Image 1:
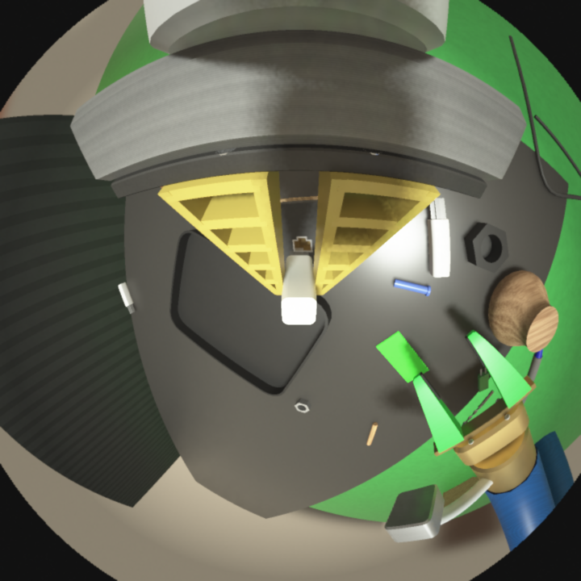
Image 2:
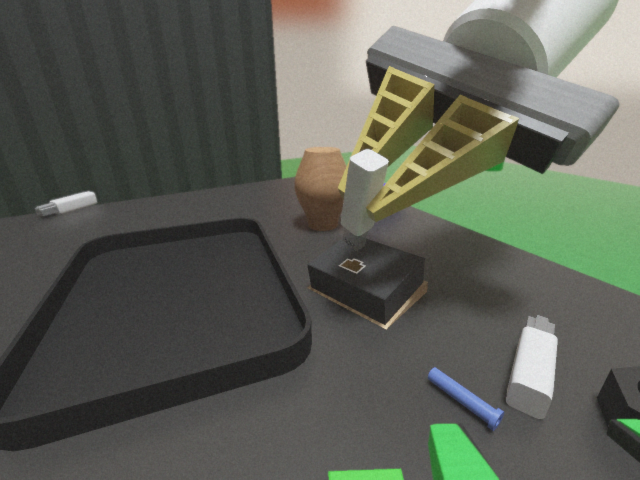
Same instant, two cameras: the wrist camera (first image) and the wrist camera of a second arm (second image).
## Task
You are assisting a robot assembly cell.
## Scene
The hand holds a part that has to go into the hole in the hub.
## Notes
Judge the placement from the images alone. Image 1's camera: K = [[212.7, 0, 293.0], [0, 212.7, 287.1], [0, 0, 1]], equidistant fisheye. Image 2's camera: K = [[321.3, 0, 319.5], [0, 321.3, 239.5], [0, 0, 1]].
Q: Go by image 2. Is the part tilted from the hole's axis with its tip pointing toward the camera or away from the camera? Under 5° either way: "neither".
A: Away

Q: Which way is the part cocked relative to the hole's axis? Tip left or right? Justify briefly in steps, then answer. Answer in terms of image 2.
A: Tip at (353, 243)
50 mm back along its center line: (367, 170)
If it were straight, that would be at (346, 158)
The difference has a component of 18.8 px right
At about 2.12 px/mm, that's 18.8 / 2.12 = 8.9 mm
Its back end leans asin(8.9 / 50) = 10° that way, so its tip points left
Answer: Left

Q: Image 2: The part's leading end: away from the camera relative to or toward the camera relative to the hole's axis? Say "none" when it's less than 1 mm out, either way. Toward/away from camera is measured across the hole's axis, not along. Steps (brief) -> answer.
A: Image 2: tip at (353, 243), hole at (352, 265)
Image 1: tip at (299, 255), hole at (302, 245)
Let g be the gap along the axis, d the offset away from image 2's camera, and s the offset to the right in image 2
s ≈ 1.9 mm
In image 2 it looks 12.8 mm out along the axis: 0.8 g + 0.6 d = 12.8
In image 1 it looks 3.1 mm across the axis (down is positive): -1.0 d + 0.03 s = 3.1
Solving: g = 18.3 mm, d = -3.0 mm
Answer: Toward

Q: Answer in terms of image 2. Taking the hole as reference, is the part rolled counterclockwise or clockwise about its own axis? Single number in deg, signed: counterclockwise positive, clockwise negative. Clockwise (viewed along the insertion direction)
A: -6

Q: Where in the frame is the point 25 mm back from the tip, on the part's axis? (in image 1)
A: (299, 275)

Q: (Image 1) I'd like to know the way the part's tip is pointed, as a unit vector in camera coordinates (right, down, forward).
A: [0.02, -0.53, 0.85]

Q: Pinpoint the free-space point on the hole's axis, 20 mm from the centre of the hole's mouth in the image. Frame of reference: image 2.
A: (349, 238)

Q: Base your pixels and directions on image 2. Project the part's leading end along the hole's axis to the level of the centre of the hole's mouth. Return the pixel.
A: (355, 268)

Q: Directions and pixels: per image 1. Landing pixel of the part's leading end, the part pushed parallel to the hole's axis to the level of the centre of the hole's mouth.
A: (307, 247)

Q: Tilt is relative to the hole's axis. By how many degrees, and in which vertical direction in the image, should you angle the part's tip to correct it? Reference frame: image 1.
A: 3° down

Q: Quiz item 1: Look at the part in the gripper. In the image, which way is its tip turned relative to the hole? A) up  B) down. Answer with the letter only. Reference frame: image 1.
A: A
